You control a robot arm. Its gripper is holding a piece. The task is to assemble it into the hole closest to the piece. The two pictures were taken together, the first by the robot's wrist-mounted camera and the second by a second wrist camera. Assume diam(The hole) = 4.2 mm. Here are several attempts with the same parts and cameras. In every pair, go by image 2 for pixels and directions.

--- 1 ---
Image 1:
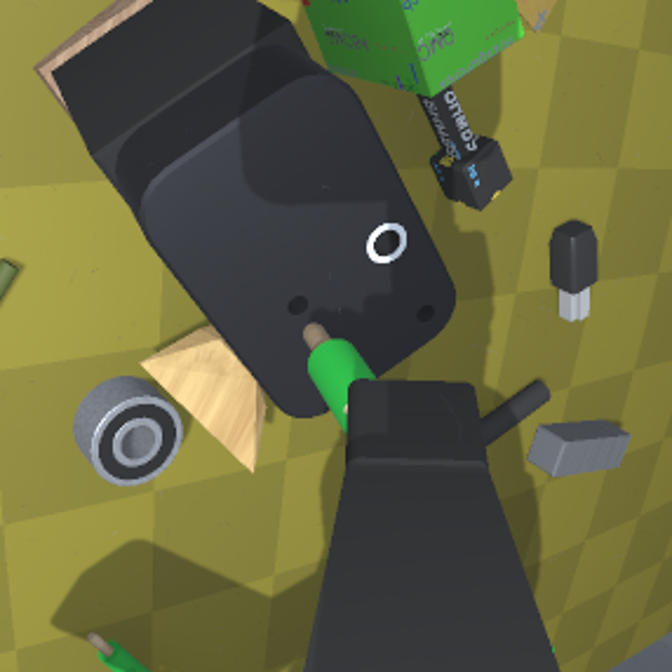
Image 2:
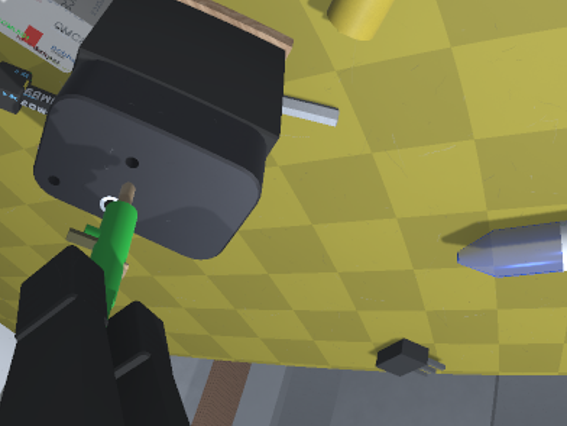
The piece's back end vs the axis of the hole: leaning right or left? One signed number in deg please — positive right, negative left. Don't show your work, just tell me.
5
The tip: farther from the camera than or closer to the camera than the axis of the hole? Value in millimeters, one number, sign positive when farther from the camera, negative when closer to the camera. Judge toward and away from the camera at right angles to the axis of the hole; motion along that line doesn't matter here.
-0.7
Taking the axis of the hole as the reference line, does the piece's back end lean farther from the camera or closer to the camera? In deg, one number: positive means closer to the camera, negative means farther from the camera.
2
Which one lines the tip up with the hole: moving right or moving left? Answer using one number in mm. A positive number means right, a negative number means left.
-1.7
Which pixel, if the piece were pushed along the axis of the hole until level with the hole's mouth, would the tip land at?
(138, 163)

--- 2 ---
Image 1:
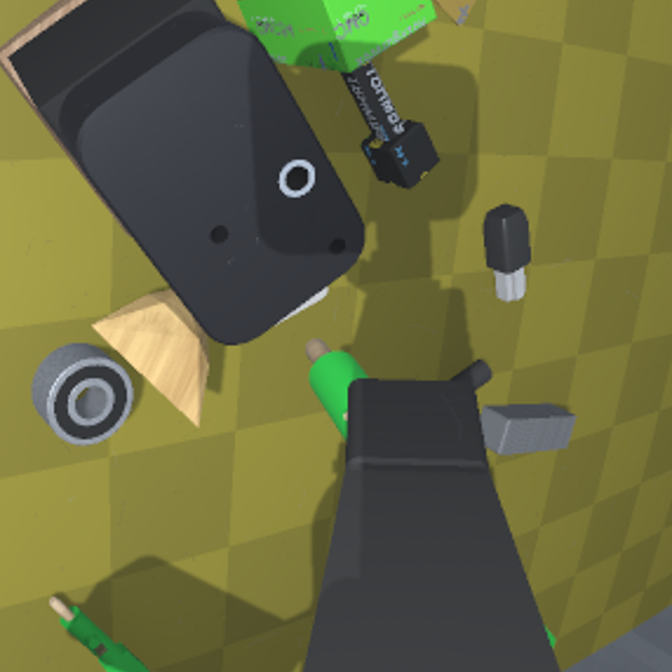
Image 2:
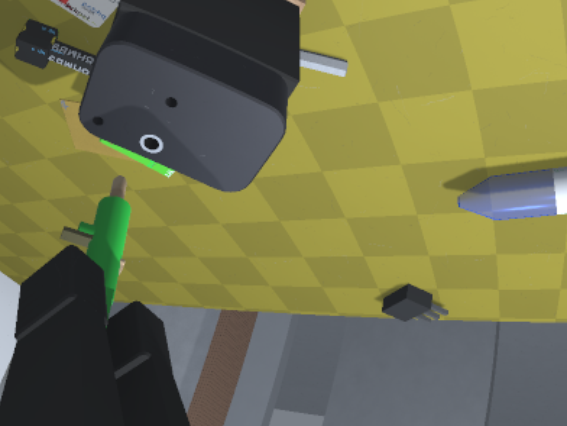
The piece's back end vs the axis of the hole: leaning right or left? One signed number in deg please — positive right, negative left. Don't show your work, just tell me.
7
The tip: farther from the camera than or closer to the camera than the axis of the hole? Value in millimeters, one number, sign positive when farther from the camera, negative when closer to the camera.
-0.2
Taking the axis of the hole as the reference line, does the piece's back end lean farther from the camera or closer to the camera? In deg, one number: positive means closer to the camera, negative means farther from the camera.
3
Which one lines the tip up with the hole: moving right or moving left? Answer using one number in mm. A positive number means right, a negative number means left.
6.5
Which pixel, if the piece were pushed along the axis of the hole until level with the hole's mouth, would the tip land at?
(152, 95)

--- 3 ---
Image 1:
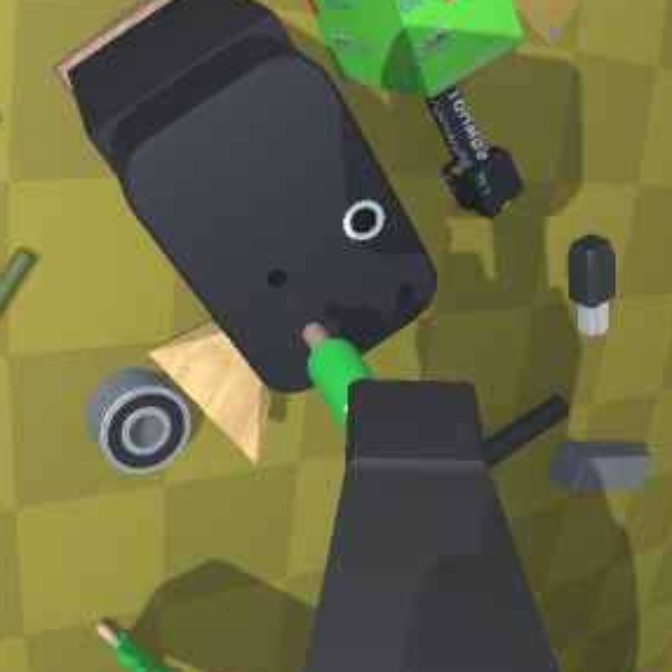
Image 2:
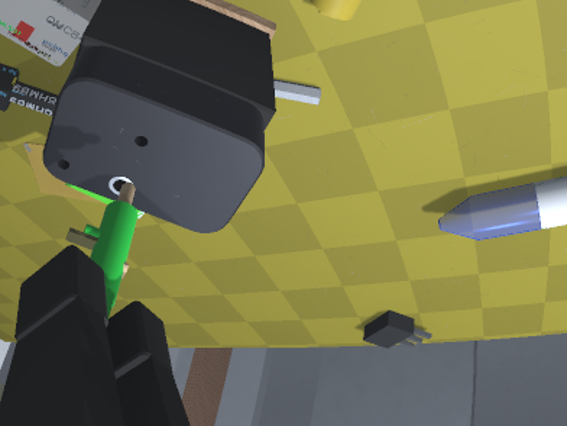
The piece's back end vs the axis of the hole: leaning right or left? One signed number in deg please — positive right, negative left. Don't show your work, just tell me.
0
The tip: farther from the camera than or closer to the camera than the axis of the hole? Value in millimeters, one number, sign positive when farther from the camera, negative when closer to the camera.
0.0
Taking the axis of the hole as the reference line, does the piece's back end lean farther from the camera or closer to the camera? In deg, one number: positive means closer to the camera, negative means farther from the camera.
0
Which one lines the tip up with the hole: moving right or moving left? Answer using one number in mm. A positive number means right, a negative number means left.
0.0
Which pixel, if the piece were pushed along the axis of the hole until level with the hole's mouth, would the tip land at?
(141, 141)
